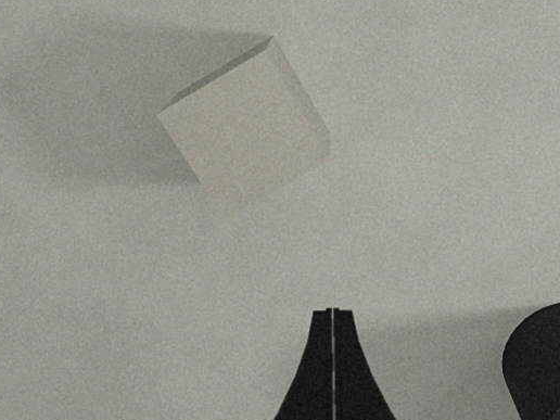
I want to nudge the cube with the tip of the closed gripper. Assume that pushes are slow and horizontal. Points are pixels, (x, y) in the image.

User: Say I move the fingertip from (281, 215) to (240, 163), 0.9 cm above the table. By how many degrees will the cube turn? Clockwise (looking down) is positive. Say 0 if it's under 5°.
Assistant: 25
